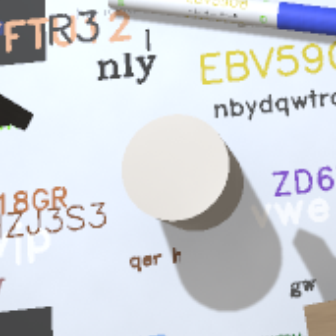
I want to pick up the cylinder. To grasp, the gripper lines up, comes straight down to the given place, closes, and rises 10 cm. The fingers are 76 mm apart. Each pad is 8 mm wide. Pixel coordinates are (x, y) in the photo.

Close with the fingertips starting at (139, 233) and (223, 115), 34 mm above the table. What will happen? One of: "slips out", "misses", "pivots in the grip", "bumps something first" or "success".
success
